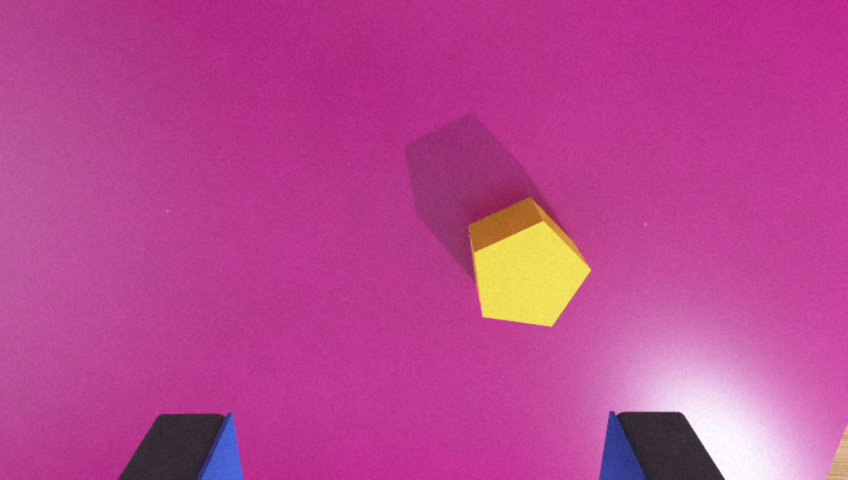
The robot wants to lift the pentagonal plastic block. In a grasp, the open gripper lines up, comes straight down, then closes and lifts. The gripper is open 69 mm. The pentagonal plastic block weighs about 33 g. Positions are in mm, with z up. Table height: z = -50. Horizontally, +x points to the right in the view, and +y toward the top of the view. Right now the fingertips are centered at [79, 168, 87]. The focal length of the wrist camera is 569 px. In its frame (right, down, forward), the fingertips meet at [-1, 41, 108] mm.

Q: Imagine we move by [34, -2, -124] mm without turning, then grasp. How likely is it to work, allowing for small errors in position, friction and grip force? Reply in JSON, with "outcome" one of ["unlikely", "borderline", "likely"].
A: {"outcome": "likely"}

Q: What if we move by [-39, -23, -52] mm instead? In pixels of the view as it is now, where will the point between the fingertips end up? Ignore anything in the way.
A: [287, 384]

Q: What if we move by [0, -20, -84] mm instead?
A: [420, 317]

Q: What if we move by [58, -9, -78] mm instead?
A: [600, 296]

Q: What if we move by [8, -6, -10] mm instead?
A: [460, 441]
